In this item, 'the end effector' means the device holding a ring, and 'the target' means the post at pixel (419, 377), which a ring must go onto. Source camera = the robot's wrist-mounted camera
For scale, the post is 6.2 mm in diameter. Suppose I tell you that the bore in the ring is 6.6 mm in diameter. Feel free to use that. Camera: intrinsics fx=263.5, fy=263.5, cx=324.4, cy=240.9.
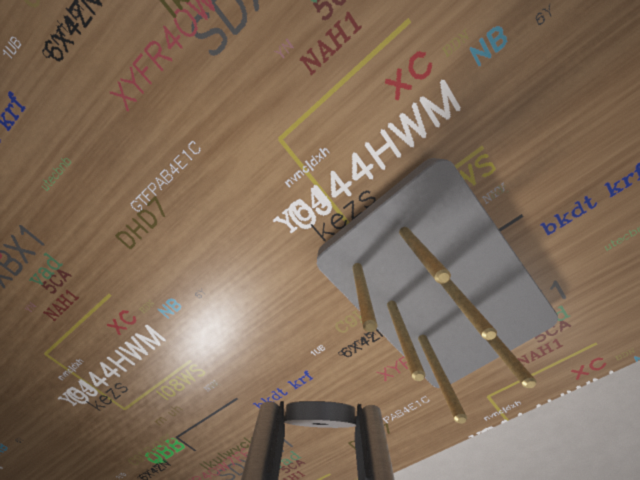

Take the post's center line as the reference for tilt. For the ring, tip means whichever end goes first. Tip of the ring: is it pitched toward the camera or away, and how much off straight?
Toward, 30°
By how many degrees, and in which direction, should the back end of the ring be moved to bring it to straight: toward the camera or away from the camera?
30°, toward the camera
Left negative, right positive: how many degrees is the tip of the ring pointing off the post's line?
7°
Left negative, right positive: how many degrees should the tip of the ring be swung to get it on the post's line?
-7°
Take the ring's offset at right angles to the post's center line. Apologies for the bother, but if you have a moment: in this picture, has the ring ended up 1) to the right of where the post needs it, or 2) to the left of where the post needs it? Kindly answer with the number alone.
2
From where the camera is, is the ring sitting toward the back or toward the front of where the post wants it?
front
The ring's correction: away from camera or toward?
Away from the camera.
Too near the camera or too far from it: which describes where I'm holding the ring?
Too near the camera.
